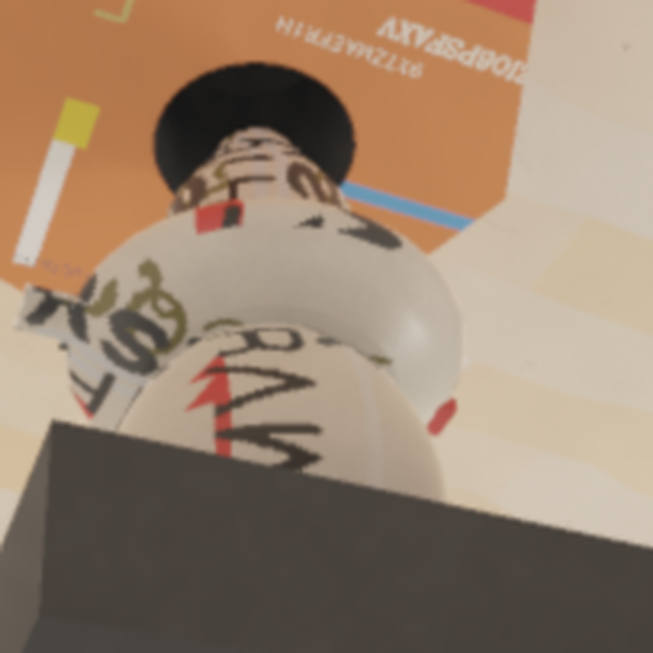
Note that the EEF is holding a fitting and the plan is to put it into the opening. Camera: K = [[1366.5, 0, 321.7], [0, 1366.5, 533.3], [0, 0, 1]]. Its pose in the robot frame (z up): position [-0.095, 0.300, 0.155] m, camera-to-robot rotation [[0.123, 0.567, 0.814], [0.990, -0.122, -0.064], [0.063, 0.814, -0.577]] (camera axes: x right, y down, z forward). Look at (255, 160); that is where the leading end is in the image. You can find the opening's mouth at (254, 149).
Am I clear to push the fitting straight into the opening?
Yes. It's lined up and straight, so push it straight in.
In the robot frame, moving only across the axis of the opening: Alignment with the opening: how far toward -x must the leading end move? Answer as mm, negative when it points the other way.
0
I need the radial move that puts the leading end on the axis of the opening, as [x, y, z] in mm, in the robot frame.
[0.0, 0.0, 0.0]
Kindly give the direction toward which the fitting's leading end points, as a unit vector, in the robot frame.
[0.00, 0.00, -1.00]
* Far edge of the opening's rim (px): (259, 226)
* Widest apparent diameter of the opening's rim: 204 px
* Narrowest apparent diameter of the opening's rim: 164 px
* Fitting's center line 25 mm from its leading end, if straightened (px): (263, 317)
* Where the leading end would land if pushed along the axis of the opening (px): (254, 149)
